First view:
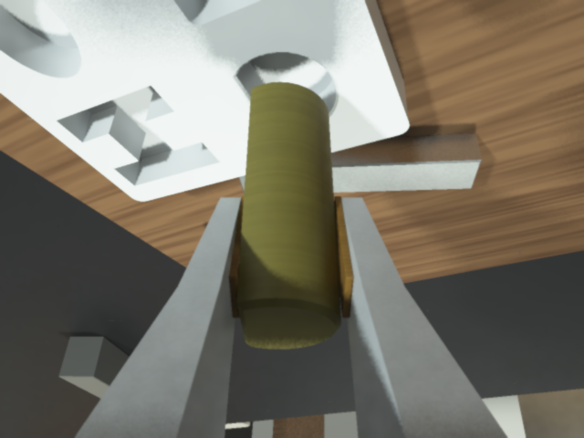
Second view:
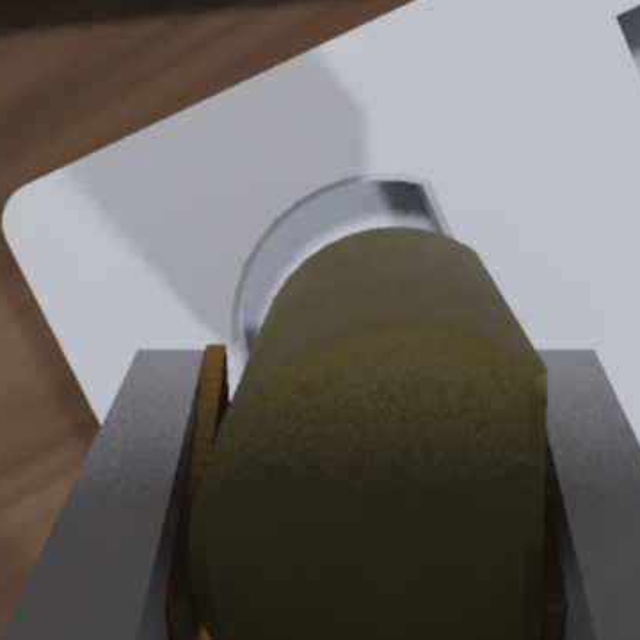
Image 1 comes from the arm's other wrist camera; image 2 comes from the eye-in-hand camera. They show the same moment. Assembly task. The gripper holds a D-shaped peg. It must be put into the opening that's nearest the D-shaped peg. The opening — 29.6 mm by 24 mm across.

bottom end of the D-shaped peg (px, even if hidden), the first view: [281, 116]
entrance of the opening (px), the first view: [284, 96]
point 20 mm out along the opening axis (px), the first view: [280, 151]
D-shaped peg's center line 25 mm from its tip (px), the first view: [279, 190]
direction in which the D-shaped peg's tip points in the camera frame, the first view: [0.00, -0.83, 0.55]
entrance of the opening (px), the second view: [386, 330]
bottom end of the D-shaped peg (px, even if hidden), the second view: [395, 363]
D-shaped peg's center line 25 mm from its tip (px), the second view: [401, 421]
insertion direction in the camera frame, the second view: [-0.04, -0.20, 0.98]
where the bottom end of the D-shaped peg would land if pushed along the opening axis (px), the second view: [390, 347]
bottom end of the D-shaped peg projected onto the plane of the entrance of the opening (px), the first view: [282, 92]
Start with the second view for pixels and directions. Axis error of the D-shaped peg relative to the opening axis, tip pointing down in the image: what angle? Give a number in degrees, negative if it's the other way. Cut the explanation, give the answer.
-1
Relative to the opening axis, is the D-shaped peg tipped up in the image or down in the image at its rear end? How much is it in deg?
1 degree down
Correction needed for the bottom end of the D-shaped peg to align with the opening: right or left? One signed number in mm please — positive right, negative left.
0
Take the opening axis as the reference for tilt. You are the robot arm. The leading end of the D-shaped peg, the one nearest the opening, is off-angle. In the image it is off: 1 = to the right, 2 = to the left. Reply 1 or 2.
1
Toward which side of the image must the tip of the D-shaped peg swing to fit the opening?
Left
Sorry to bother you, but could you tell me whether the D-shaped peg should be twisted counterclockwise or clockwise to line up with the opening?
Counterclockwise
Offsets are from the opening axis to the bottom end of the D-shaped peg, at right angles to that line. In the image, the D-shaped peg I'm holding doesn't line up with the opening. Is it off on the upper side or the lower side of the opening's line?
lower
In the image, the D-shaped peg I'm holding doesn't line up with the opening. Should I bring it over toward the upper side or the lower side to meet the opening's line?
upper
